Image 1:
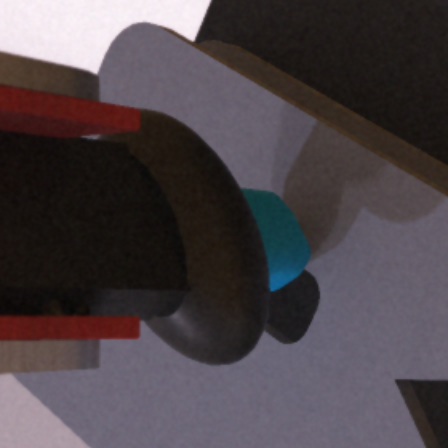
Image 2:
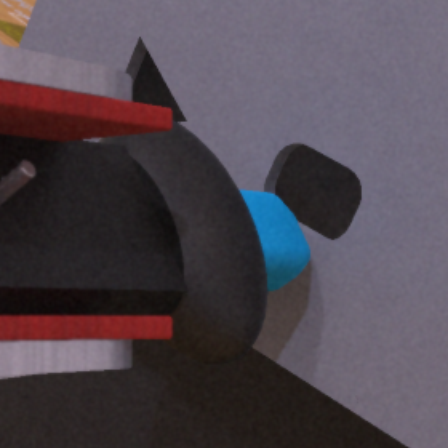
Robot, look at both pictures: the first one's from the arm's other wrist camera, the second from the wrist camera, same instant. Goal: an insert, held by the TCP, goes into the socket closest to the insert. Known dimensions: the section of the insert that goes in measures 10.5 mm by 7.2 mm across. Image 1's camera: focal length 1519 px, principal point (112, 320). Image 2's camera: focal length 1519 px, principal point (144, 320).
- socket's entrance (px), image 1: (276, 294)
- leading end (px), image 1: (285, 242)
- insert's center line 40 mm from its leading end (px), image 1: (41, 224)
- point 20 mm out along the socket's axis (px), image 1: (152, 283)
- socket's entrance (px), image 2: (311, 191)
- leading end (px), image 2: (286, 243)
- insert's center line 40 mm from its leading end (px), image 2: (39, 226)
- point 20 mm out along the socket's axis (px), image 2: (220, 187)
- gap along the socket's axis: 1.6 mm
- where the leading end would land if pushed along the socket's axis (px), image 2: (293, 242)
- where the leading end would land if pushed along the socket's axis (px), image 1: (295, 243)

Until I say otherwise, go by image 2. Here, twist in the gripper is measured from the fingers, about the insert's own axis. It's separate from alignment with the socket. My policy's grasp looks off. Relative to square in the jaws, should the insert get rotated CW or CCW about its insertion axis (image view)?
CW

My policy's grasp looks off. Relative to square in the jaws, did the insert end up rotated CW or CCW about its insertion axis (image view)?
CCW

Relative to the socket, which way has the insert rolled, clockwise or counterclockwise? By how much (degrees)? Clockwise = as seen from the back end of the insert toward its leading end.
clockwise, 32°

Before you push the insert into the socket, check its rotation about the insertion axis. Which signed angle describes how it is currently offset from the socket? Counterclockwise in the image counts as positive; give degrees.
-32°

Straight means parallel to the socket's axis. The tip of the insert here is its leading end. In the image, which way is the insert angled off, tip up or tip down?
Tip down

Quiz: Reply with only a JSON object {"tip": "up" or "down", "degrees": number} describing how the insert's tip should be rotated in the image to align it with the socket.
{"tip": "up", "degrees": 2}

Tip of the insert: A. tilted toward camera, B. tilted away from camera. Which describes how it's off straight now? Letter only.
A

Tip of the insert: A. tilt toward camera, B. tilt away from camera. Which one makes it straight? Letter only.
B

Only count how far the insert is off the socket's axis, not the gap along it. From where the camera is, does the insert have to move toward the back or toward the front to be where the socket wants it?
front

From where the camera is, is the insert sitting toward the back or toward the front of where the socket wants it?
back
